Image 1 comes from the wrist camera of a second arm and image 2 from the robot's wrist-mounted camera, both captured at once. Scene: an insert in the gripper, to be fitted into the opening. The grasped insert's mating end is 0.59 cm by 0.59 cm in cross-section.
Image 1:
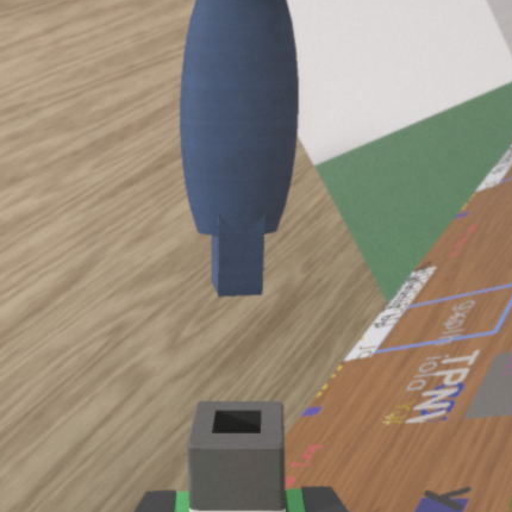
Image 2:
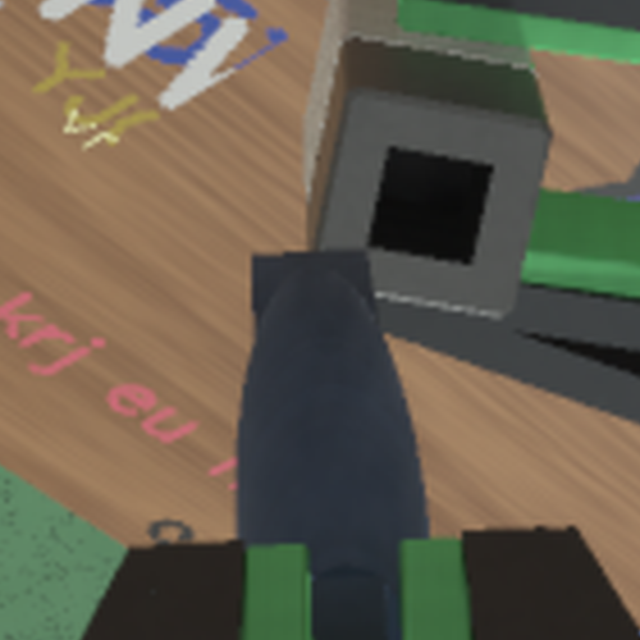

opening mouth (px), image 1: (237, 421)
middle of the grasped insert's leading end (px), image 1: (236, 289)
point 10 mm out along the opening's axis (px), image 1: (235, 349)
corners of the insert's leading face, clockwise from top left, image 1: (211, 282), (253, 281), (262, 295), (217, 297)
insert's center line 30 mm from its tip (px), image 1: (240, 56)
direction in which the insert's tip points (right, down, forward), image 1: [-0.02, 0.96, 0.27]
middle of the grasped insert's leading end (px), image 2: (310, 304)
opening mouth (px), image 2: (430, 206)
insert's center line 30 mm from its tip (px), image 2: (338, 598)
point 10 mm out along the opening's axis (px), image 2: (440, 280)
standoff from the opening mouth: 16 mm
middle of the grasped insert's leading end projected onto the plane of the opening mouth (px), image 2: (307, 185)
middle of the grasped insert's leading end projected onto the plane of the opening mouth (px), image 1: (239, 396)
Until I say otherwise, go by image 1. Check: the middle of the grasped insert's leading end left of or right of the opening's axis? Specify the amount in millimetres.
0 mm
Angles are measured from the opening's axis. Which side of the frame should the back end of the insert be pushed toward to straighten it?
Left
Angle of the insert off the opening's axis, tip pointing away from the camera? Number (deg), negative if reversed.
1
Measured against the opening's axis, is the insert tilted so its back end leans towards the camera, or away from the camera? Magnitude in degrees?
towards, 1°
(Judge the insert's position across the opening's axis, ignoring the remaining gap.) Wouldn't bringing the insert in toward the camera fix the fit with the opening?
Yes
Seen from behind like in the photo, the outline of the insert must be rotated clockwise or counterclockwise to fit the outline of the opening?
clockwise
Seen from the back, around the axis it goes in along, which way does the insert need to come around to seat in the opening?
Clockwise
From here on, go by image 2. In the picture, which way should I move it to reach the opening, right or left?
right
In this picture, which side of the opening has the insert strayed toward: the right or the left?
It has strayed toward the left.
